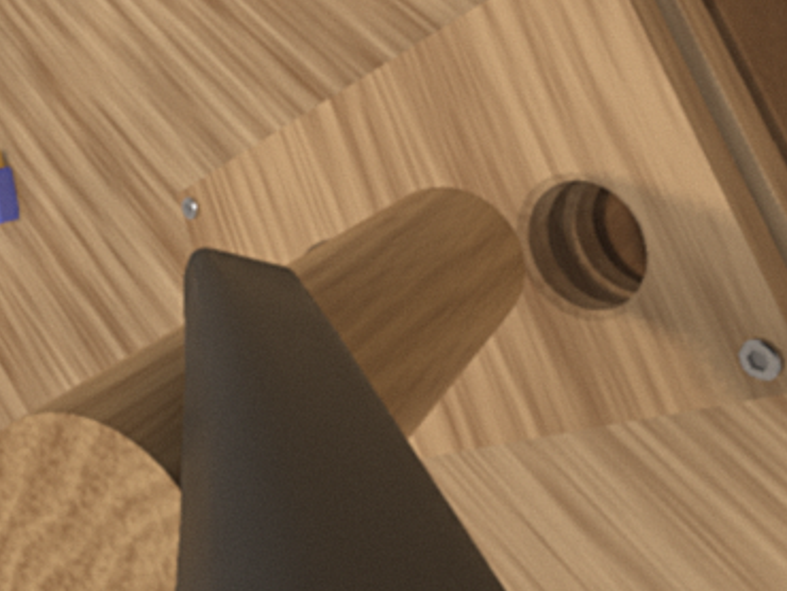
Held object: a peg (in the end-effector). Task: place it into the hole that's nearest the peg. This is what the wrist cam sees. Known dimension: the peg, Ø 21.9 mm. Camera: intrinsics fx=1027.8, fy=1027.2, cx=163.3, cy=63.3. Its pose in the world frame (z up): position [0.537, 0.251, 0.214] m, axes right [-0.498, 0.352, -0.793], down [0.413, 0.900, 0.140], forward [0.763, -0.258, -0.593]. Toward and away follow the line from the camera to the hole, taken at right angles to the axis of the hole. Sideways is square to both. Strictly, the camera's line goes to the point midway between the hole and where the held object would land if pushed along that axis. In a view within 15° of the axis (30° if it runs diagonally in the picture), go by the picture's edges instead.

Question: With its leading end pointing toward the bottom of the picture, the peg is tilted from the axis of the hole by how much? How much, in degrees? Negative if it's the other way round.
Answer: -9

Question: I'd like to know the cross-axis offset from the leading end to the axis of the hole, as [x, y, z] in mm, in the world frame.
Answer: [7.8, 3.1, 0.2]

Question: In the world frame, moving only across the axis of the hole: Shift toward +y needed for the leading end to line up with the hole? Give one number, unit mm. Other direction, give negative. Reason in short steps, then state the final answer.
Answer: Move toward the bottom of the picture ≈ 3.5 mm, along [0.05, 1.00, 0.07]
Move further from the camera ≈ 7.6 mm, along [1.00, -0.05, 0.00]
y: 3.5 × 1.0 + 7.6 × -0.05 = 3.1 mm
Answer: 3.1

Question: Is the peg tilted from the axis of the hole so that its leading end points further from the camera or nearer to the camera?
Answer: further

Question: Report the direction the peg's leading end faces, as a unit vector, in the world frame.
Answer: [0.37, -0.10, -0.92]

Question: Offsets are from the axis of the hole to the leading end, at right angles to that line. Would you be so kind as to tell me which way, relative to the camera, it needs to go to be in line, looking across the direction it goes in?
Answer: Away from the camera

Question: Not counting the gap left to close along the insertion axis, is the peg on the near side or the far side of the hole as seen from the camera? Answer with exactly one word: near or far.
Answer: near

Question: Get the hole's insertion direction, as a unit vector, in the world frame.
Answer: [0.00, 0.07, -1.00]
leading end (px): [447, 261]
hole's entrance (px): [579, 246]
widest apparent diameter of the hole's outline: 138 px
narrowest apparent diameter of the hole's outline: 111 px
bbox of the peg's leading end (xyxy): [374, 186, 525, 335]
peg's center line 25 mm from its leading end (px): [392, 307]
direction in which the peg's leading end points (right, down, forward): [0.51, -0.07, 0.86]
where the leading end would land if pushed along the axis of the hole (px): [609, 216]
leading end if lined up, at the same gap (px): [418, 294]
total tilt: 24 deg
